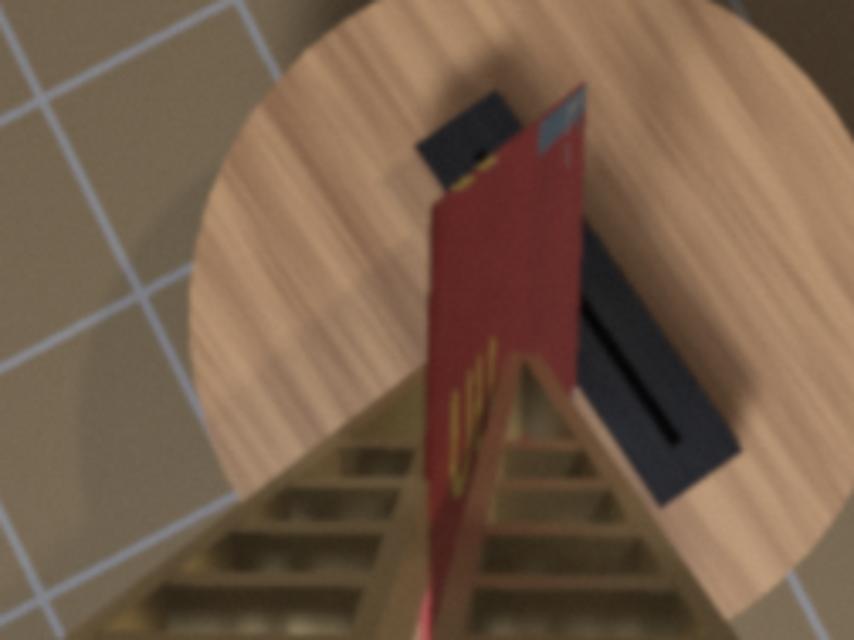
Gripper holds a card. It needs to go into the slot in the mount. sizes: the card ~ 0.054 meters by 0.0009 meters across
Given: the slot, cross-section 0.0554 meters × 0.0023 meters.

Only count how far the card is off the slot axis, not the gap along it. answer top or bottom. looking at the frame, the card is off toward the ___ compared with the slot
top

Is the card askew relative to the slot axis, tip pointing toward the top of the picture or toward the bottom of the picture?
up

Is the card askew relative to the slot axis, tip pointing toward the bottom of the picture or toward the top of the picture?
up

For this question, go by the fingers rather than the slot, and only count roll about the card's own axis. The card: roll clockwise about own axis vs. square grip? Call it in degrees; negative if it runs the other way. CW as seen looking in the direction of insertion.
2

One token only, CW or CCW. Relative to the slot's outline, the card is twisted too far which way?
CW

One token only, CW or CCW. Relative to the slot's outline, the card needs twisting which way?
CCW

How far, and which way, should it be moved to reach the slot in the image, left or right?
0.8 mm left

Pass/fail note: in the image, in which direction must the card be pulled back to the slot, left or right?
Left

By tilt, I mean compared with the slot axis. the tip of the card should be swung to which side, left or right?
left

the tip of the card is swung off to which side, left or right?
right

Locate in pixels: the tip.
(577,270)

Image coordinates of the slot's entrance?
(577,297)

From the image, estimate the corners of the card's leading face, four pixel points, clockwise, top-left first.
(580,92), (586,93), (573,443), (567,442)

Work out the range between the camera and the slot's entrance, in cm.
22.5 cm

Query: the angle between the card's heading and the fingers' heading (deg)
7 degrees

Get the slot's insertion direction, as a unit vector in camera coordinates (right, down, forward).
[0.01, 0.06, 1.00]

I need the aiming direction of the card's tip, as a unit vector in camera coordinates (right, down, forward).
[0.12, -0.12, 0.99]

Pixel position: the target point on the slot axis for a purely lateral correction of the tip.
(571,310)

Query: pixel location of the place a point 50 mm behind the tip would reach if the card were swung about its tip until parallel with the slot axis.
(558,302)
